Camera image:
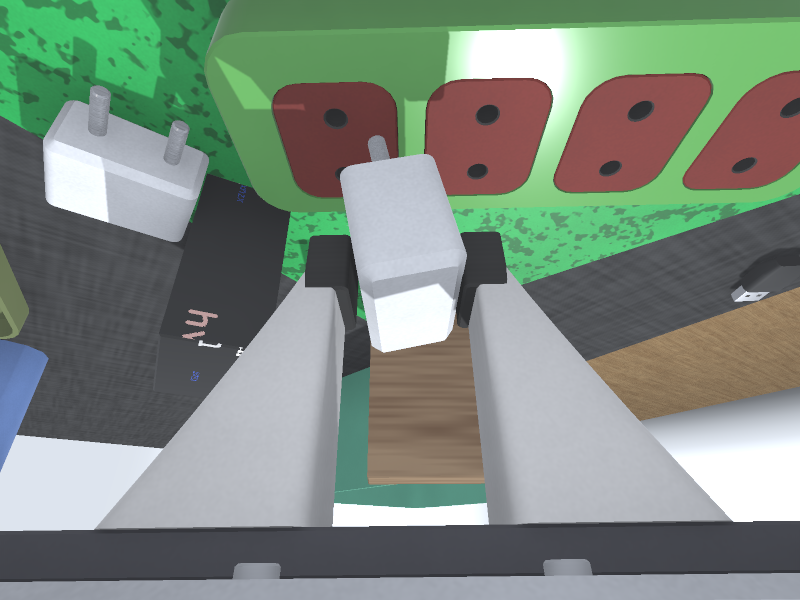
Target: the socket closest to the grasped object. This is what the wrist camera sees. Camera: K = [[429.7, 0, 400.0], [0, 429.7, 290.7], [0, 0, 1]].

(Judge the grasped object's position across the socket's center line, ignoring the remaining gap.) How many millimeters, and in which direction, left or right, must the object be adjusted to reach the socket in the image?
10.3 mm, left
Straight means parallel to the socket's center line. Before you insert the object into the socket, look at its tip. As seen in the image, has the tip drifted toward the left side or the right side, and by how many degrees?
The left side, 10.9 degrees
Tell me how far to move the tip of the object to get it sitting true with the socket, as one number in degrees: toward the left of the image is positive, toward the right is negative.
-10.9°
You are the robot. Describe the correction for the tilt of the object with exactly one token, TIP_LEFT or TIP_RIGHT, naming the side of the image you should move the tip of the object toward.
TIP_RIGHT
